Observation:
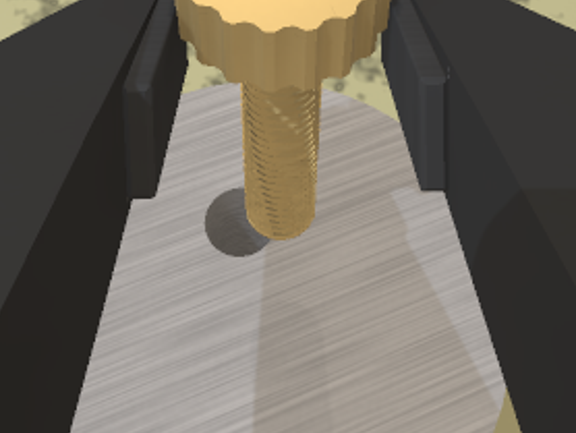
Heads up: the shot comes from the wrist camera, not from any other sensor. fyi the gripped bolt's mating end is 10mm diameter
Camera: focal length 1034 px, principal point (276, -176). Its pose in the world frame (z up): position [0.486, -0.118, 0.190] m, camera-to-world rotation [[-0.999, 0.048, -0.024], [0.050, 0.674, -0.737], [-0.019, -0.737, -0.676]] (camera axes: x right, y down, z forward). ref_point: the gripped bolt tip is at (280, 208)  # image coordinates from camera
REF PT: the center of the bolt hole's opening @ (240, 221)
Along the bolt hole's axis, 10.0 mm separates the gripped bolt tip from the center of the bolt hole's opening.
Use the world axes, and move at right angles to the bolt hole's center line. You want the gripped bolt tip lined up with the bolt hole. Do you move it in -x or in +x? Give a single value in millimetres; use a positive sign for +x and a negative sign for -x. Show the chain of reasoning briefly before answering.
Move right ≈ -5.8 mm, along [-1.00, -0.02, 0.00]
Move away from the camera ≈ 3.5 mm, along [0.02, -1.00, 0.00]
x: -5.8 × -1.0 + 3.5 × 0.02 = 5.9 mm
Answer: 5.9
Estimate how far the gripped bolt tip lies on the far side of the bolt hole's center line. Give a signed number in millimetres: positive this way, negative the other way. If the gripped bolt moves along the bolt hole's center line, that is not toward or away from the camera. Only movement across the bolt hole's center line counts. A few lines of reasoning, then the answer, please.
Bottom at (280, 208), bolt hole at (240, 221)
Gap along the axis ≈ 10.0 mm
Pushed straight in, it lands at (281, 241)
Its miss has a component of 23.2 px toward the camera
Scale that way ≈ 6.54 px/mm
Offset = 23.2 / 6.54 = 3.5 mm
Answer: -3.5
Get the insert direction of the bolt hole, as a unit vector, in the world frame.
[0.00, 0.00, -1.00]
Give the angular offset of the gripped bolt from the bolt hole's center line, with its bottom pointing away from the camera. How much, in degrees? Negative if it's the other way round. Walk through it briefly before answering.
If it were straight, the gripped bolt would be seen about 27° from end-on
It's seen about 29° from end-on
Its upper end leans 29 - 27 = 2° away from the camera, so its bottom points toward the camera
Answer: -2
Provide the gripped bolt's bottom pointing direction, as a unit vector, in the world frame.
[0.02, 0.03, -1.00]
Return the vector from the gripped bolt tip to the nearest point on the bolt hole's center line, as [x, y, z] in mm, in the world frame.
[5.9, -3.4, 0.0]
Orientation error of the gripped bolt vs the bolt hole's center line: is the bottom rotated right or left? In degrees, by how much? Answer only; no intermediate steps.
left, 1°
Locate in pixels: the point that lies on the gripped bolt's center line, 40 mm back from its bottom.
(281, 29)
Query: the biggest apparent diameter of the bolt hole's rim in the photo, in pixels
72 px
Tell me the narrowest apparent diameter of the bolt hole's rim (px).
68 px
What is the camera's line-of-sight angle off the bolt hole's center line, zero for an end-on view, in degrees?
27°
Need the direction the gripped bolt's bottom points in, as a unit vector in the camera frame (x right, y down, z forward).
[0.00, 0.75, 0.66]
